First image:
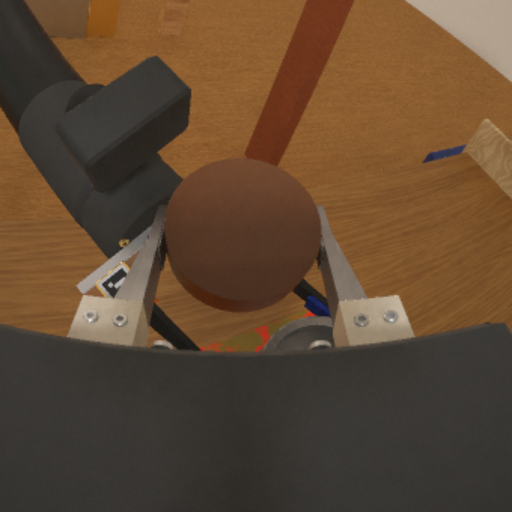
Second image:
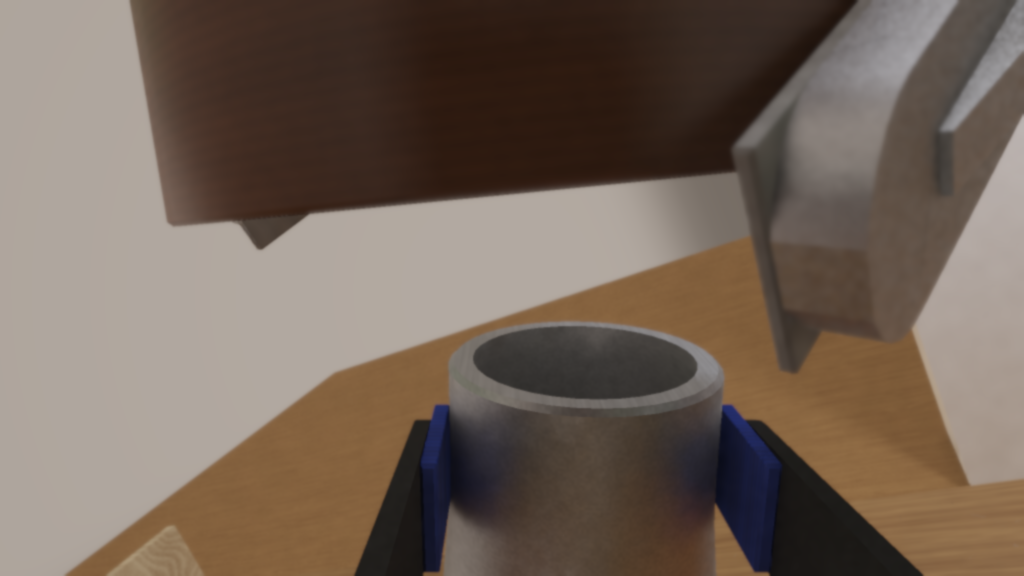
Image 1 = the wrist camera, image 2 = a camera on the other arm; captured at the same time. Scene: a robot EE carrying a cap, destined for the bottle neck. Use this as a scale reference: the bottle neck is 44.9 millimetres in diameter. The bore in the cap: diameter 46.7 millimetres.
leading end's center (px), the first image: (238,244)
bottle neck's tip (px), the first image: (316,368)
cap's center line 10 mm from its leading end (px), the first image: (241,233)
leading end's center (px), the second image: (528,192)
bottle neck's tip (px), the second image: (583,356)
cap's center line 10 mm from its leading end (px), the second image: (516,60)
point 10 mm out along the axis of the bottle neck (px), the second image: (584,298)
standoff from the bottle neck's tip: 31.2 mm
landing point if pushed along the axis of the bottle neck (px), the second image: (525,544)
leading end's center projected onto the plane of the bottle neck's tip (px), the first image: (240,268)
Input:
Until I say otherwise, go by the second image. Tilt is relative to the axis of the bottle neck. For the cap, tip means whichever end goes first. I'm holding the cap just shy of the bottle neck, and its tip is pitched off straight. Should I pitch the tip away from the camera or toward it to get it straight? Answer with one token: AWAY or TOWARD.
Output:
AWAY
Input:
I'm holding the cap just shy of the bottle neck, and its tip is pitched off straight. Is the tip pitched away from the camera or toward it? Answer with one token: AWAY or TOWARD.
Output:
TOWARD
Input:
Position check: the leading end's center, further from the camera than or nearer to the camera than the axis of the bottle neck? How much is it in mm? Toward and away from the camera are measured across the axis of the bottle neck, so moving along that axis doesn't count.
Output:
nearer, 52.5 mm
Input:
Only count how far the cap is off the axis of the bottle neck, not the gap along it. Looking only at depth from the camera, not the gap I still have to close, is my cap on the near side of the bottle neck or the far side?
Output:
It's on the near side.
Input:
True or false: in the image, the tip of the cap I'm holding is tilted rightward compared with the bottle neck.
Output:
True
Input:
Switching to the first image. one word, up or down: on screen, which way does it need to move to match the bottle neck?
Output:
down
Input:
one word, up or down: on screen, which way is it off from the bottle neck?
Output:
up
